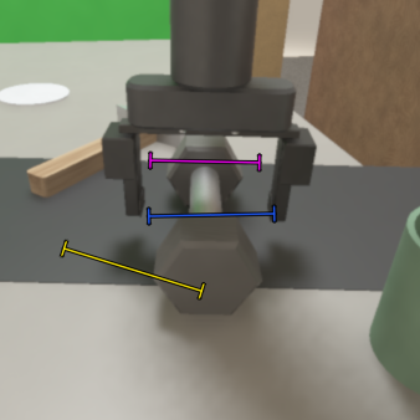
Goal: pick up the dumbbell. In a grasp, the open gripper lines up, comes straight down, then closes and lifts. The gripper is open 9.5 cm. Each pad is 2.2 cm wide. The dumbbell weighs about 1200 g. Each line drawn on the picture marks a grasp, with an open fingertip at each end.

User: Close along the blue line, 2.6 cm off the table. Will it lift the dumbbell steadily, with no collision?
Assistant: Yes
